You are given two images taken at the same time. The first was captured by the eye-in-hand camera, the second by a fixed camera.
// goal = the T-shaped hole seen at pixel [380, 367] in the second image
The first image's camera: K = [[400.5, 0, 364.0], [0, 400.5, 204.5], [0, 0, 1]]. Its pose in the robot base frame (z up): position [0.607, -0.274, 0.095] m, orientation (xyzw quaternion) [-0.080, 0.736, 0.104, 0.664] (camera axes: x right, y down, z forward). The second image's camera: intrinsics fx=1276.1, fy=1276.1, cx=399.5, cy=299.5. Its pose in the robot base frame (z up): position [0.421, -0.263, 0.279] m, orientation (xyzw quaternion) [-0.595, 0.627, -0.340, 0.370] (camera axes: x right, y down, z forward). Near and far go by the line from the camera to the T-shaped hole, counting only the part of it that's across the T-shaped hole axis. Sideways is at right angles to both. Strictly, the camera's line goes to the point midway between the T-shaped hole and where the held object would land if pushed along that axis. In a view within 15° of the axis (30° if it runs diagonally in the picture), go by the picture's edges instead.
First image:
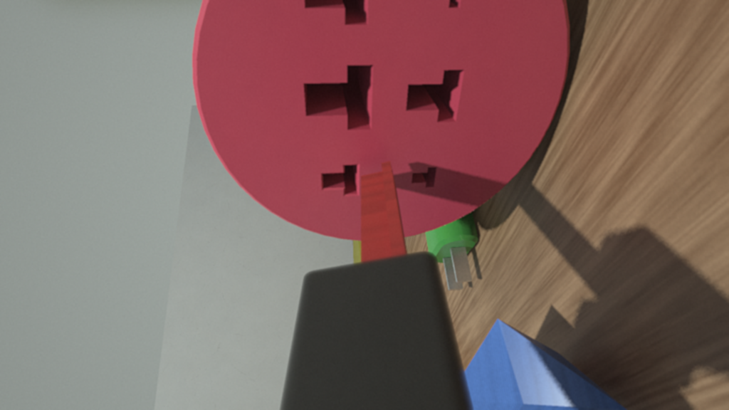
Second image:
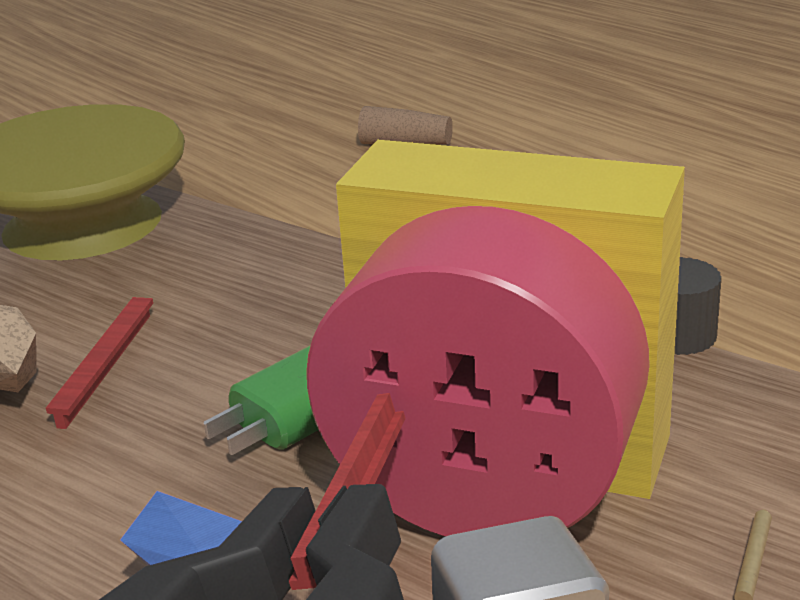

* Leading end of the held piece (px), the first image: (377, 178)
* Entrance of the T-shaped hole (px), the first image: (340, 181)
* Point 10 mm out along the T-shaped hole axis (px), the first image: (342, 202)
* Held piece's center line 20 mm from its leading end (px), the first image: (381, 218)
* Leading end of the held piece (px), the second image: (387, 406)
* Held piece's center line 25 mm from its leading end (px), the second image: (363, 453)
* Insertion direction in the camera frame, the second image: [0.35, -0.48, 0.80]
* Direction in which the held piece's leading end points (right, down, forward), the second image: [0.23, -0.41, 0.88]
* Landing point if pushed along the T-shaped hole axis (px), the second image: (393, 398)
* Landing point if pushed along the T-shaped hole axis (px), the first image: (375, 169)
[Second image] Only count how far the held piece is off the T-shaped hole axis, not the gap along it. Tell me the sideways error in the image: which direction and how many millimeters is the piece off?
Right, 7.7 mm
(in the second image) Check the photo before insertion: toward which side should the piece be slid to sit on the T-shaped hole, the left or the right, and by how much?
The left, 7.7 mm
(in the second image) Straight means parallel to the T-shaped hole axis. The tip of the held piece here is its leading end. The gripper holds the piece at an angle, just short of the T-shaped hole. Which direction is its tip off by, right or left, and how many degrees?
Left, 3 degrees
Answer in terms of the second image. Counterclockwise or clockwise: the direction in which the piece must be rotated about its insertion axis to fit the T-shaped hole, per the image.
clockwise
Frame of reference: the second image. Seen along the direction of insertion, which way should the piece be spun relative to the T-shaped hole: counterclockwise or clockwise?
It should be spun clockwise.
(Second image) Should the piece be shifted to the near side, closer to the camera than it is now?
Yes
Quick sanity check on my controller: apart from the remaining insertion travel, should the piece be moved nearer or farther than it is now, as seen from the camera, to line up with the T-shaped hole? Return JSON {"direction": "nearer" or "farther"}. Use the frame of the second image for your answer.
{"direction": "nearer"}
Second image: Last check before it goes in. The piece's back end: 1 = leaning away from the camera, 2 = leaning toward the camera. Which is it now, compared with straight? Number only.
2
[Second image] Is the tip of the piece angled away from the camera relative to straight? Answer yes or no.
yes
